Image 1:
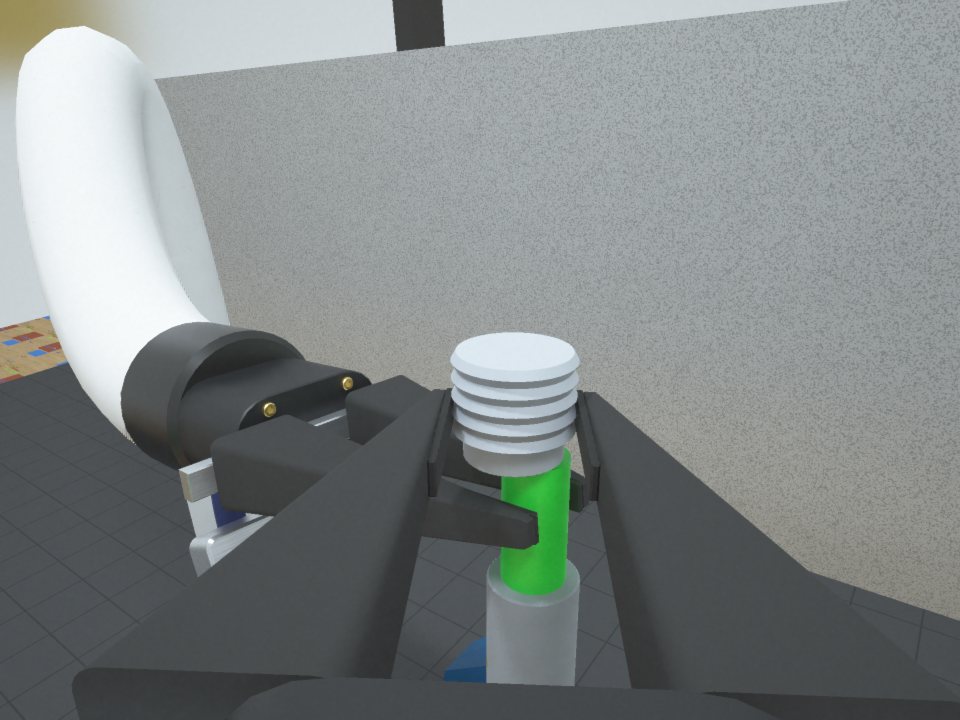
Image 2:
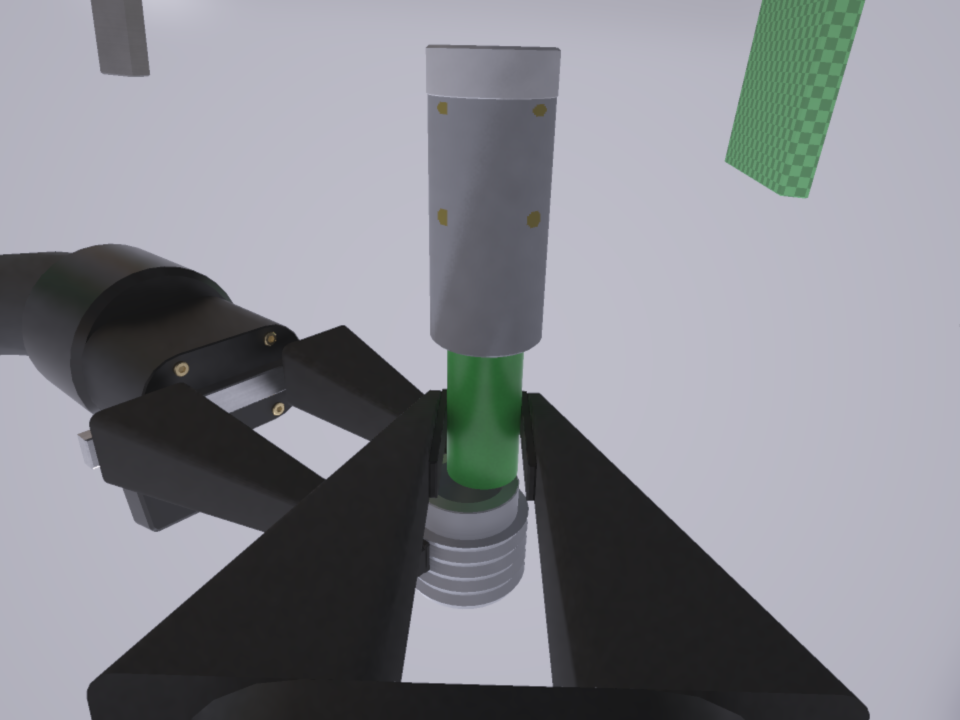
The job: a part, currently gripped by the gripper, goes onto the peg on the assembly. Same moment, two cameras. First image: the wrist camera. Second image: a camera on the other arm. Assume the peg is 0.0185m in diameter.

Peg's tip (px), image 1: (536, 454)
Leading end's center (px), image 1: (513, 452)
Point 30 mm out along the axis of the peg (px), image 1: (539, 347)
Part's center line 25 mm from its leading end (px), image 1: (514, 364)
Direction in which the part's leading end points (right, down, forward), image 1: [0.00, 0.94, 0.33]
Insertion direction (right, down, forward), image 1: [0.00, 0.95, 0.32]
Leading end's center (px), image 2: (466, 479)
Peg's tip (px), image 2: (482, 468)
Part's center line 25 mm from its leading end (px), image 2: (465, 556)
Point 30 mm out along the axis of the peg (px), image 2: (480, 558)
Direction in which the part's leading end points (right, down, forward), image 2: [0.03, -0.90, -0.43]
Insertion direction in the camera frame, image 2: [0.02, -0.91, -0.42]
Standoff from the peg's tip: 0.5 mm
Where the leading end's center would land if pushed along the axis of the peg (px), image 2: (466, 478)
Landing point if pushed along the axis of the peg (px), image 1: (513, 454)
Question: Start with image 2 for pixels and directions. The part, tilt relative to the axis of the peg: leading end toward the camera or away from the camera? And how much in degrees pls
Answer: 0°
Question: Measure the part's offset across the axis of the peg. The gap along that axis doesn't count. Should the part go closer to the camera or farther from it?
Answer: Farther
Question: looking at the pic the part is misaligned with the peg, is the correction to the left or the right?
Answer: to the right
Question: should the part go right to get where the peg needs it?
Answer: yes
